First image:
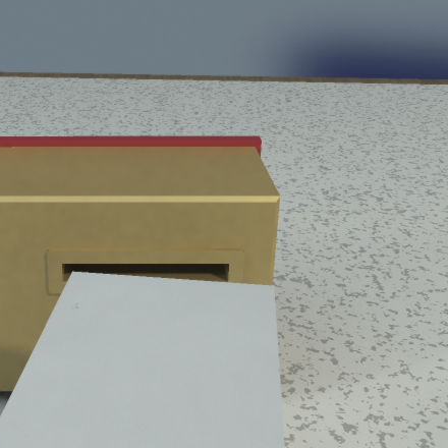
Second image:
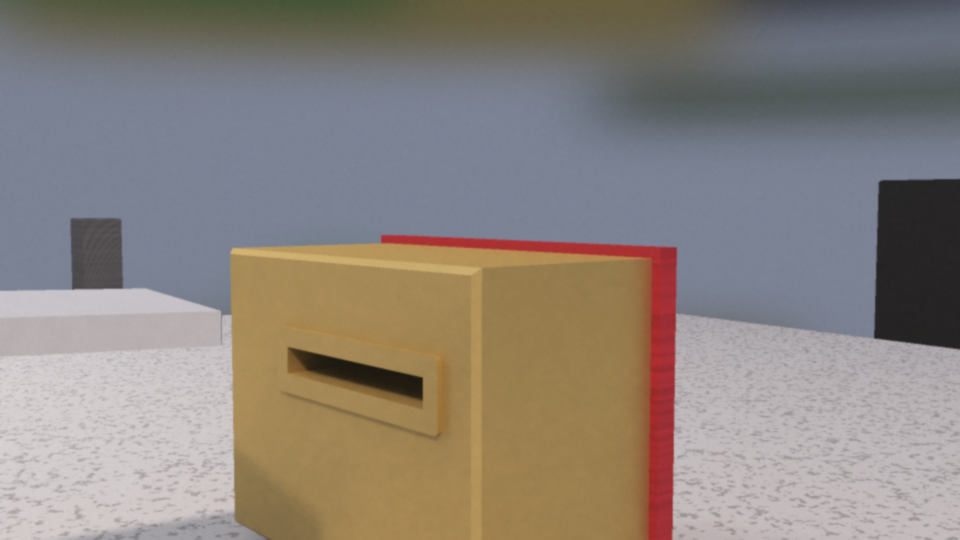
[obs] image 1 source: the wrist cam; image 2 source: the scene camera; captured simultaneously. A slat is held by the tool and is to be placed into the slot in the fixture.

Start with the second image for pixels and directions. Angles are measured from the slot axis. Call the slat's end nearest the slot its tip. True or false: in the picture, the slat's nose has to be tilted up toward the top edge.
True
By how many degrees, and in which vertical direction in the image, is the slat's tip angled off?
3° down
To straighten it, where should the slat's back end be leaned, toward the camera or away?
It should be leaned toward the camera.
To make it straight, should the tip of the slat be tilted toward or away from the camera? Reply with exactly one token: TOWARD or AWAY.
AWAY
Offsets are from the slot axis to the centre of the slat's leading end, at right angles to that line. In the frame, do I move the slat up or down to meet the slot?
down
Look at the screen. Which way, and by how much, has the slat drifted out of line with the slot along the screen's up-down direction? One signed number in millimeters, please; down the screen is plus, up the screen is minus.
-17.2 mm
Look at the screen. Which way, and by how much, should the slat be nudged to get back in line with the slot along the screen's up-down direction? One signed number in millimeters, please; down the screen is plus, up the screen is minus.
+17.2 mm
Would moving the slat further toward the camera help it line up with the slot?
No
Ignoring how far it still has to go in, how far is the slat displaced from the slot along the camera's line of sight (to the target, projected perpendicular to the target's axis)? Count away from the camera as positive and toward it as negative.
-8.9 mm
